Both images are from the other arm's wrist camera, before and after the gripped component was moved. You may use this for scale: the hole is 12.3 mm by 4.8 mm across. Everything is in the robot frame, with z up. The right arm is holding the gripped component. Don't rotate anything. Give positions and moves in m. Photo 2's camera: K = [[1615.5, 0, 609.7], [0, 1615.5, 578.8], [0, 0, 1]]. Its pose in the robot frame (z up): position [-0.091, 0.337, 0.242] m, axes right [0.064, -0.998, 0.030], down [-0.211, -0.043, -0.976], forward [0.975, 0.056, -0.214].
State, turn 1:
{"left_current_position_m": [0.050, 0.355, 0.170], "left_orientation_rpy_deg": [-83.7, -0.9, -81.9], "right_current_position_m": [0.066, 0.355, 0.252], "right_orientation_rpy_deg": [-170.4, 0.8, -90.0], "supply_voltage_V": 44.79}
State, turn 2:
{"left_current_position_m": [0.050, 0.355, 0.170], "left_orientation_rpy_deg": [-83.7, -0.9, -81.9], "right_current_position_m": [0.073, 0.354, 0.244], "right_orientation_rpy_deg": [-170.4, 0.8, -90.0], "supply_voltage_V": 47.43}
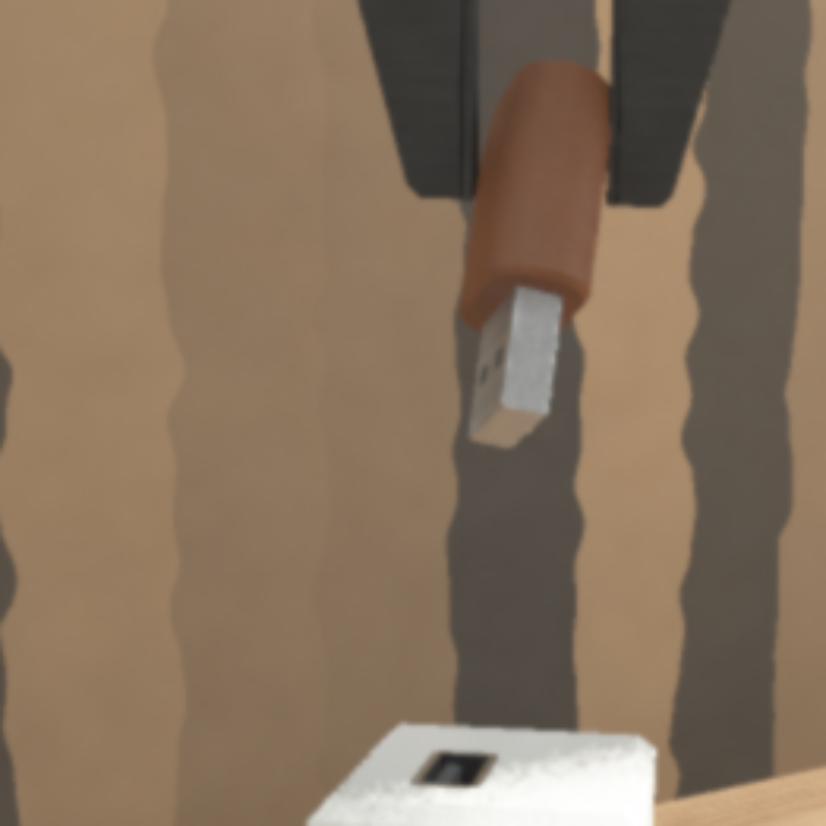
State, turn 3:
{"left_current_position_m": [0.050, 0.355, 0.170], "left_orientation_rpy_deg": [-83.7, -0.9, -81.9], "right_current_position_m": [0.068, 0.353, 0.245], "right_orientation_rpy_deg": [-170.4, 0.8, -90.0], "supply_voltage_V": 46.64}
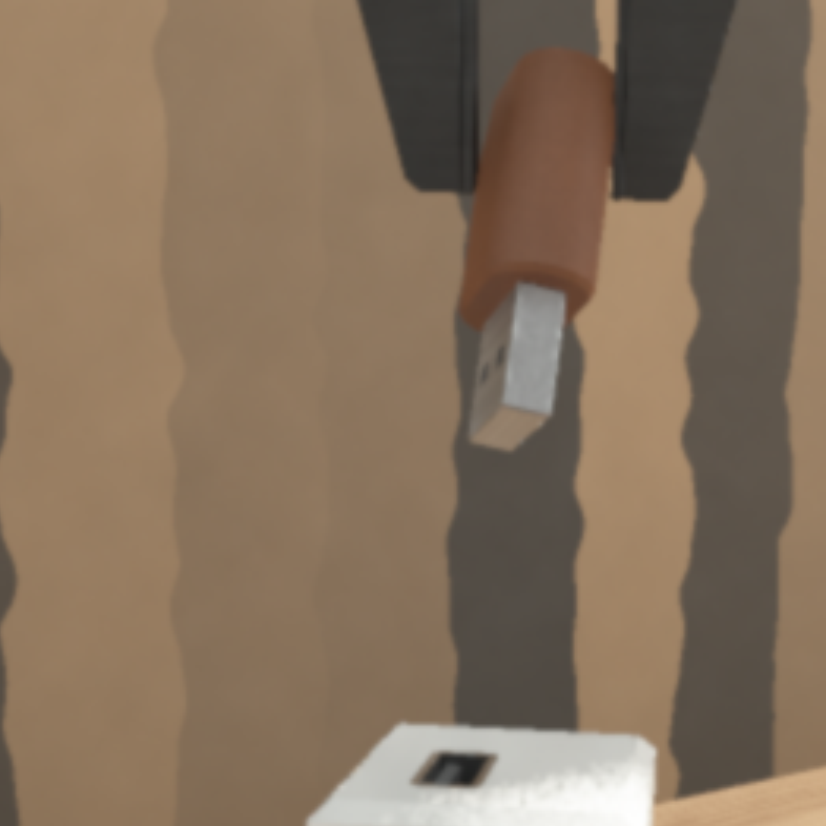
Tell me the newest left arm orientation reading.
[-83.7, -0.9, -81.9]
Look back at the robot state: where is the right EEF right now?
[0.068, 0.353, 0.245]
